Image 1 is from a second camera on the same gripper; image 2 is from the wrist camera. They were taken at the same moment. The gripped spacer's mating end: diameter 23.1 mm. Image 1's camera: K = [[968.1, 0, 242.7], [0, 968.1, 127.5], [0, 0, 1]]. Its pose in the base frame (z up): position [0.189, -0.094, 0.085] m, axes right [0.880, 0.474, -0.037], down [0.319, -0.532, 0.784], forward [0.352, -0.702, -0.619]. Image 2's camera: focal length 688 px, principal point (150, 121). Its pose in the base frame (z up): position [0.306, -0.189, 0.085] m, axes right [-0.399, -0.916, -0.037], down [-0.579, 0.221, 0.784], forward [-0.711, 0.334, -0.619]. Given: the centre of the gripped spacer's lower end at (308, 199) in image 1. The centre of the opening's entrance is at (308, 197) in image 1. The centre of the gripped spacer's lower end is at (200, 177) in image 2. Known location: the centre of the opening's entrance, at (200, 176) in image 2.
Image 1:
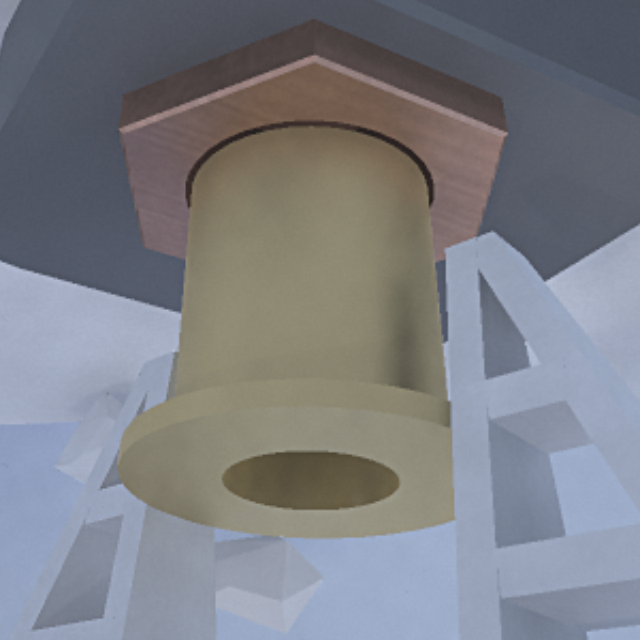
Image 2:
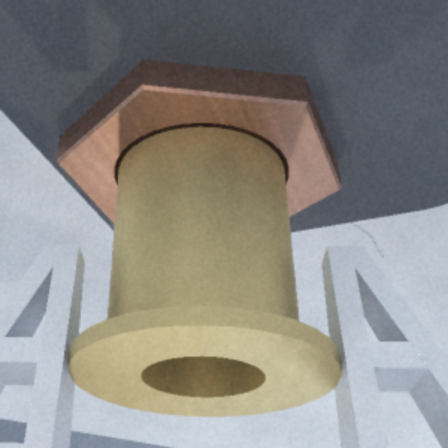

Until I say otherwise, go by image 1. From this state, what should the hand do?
It's lined up and straight, so slide it straight in.
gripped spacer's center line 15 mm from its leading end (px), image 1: (309, 339)
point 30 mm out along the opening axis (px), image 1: (310, 512)
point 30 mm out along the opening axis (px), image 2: (203, 399)
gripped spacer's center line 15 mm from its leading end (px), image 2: (201, 277)
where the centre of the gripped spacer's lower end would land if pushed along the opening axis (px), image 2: (200, 176)
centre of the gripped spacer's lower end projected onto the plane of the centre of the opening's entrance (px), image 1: (308, 197)
